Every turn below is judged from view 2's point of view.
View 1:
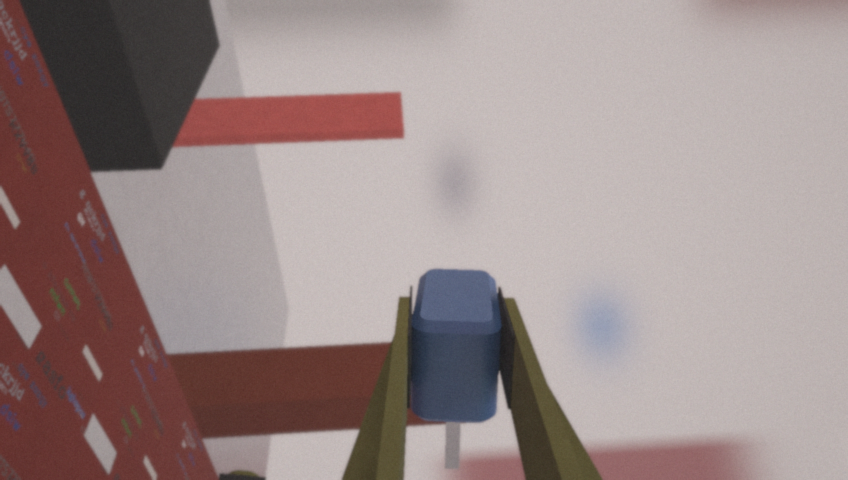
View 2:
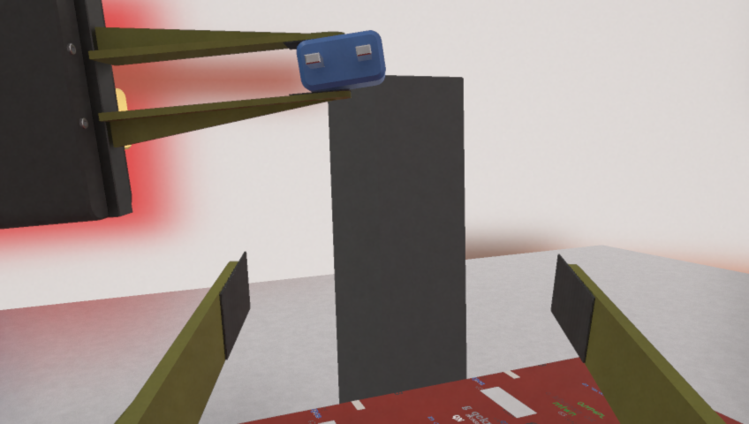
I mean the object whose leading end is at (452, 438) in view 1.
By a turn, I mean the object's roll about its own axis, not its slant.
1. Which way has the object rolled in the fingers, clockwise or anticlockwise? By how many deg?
anticlockwise, 3.6°
